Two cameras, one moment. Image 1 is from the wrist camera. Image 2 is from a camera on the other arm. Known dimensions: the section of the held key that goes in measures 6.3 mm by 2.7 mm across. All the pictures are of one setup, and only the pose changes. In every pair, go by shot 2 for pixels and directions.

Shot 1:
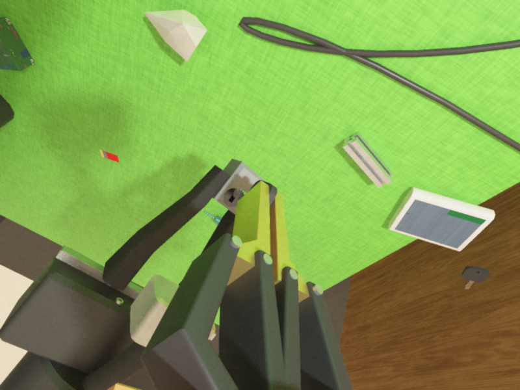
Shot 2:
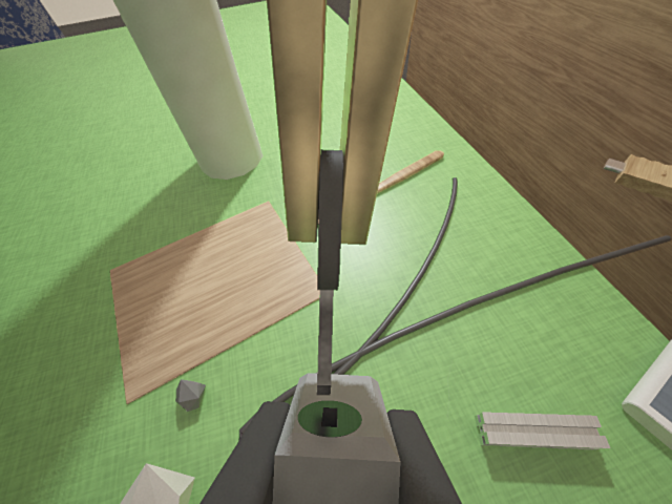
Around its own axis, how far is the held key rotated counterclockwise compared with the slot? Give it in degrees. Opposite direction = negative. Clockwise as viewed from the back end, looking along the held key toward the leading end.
4.1

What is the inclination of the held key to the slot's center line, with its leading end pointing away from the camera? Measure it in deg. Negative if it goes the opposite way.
-0.4

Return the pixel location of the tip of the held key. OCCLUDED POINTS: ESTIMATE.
(323, 393)

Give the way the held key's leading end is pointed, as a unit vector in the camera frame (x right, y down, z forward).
[-0.03, 1.00, 0.00]

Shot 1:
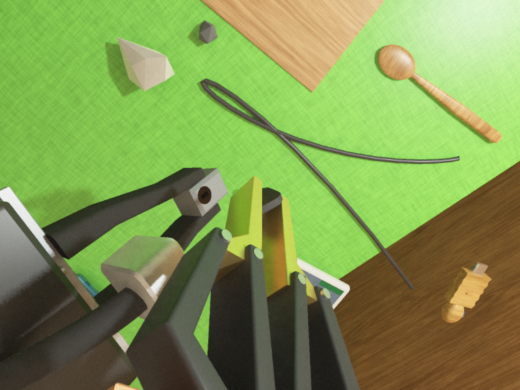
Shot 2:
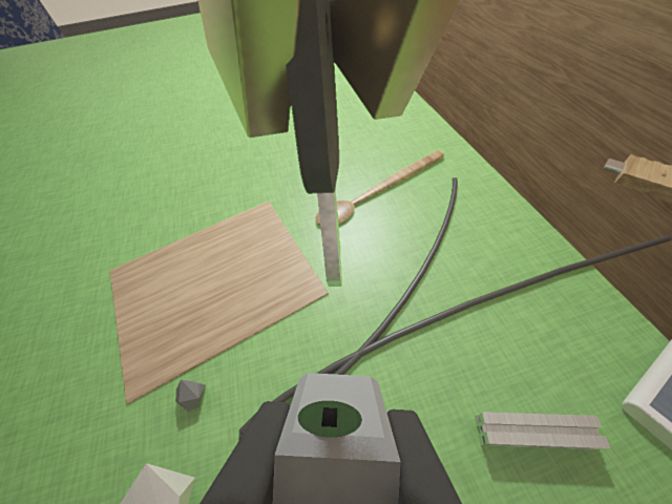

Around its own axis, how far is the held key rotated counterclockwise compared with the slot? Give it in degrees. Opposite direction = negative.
-2.5

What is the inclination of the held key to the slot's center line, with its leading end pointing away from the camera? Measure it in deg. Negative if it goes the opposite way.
29.7

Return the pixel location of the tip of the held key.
(335, 283)

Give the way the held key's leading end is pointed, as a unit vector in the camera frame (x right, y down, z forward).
[0.07, 0.86, 0.50]

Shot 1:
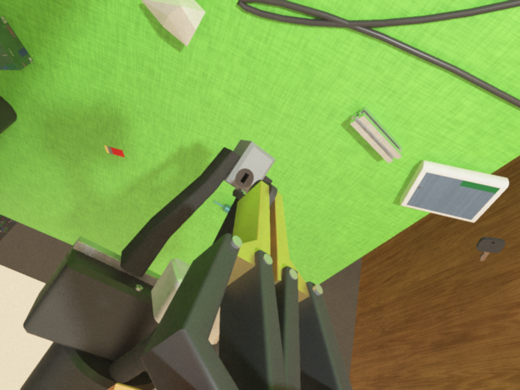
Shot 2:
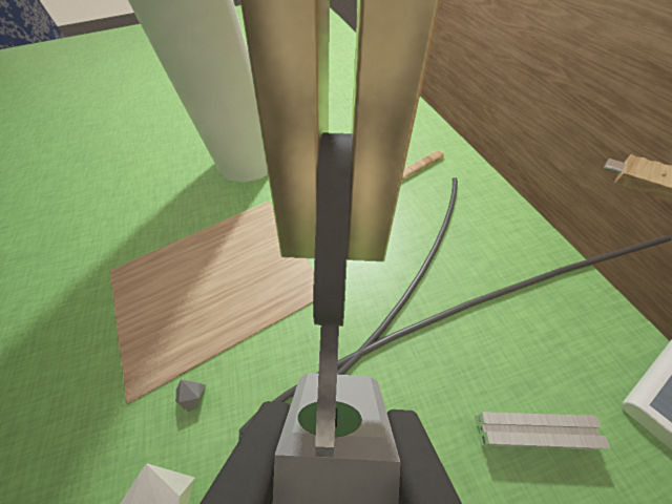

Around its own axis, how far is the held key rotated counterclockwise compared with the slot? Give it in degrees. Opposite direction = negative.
0.0

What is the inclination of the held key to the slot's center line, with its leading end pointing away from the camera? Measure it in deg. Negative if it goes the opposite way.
0.0

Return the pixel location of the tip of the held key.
(324, 452)

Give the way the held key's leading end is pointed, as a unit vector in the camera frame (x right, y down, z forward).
[-0.04, 1.00, 0.01]

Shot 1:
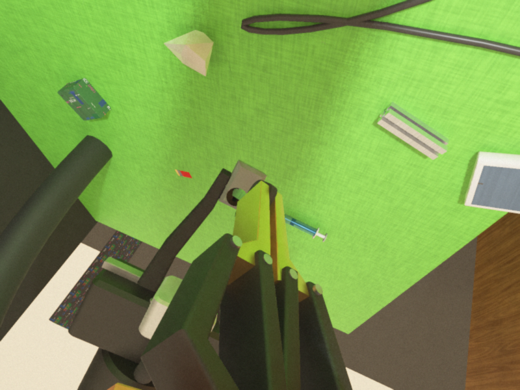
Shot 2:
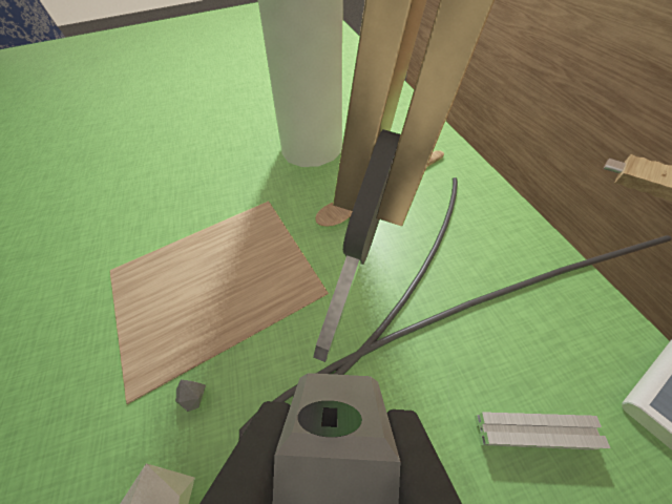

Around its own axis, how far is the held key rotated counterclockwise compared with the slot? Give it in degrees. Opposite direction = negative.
-7.4

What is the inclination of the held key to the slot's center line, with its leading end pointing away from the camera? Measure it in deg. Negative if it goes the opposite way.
-5.5

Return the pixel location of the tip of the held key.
(320, 359)

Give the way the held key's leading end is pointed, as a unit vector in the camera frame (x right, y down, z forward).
[-0.33, 0.94, -0.09]
